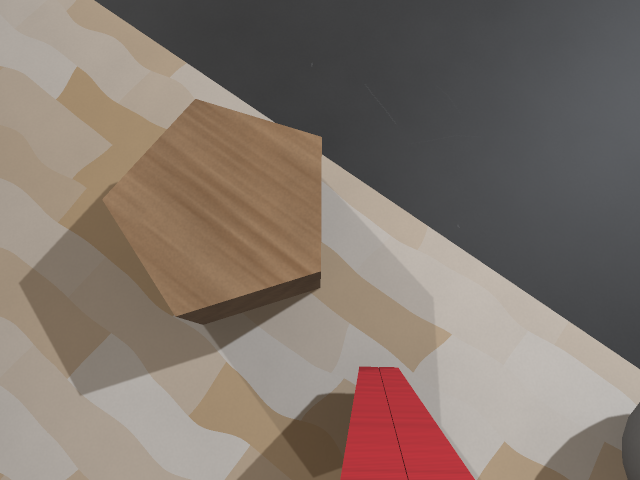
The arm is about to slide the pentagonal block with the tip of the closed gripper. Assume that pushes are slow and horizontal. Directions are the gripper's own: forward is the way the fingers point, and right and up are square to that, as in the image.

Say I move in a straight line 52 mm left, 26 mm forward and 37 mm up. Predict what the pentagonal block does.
It slides, and turns clockwise by about 20° (seen from above).

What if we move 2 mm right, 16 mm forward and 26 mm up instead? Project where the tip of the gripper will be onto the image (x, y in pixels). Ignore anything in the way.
[381, 288]
